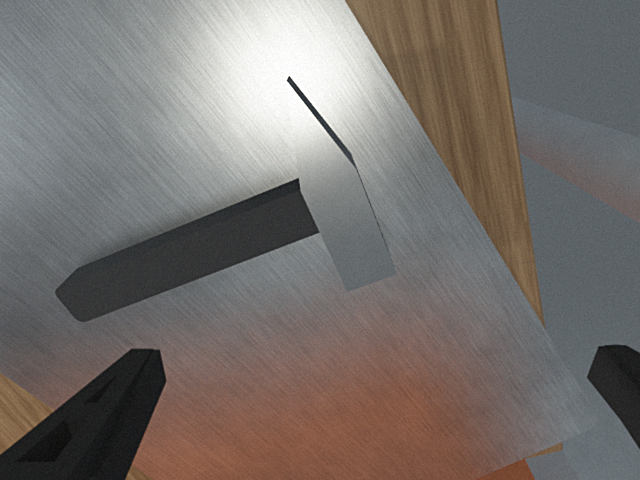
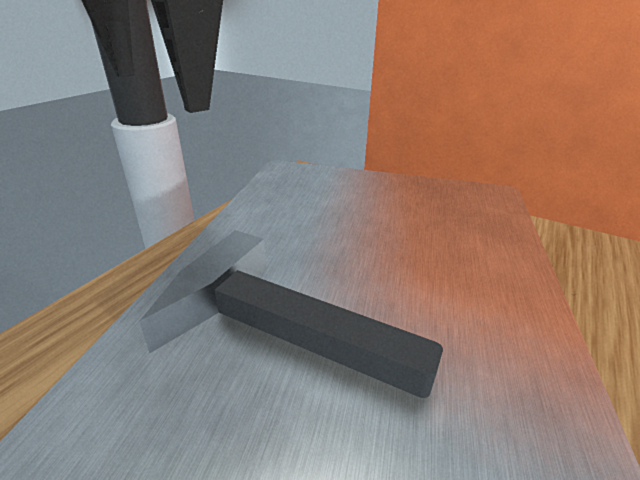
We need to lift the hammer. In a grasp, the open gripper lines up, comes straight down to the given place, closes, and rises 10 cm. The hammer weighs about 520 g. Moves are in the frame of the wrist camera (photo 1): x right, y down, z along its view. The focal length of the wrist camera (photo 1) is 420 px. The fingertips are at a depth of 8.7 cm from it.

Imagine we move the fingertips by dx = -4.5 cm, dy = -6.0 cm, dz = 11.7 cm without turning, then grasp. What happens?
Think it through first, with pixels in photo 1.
Open fingertips: (161, 168) and (344, 168)
Their height above the table: 1.1 cm
Way in: a finger hits the hammer at (349, 169).
Answer: A finger hits the hammer on the way in.
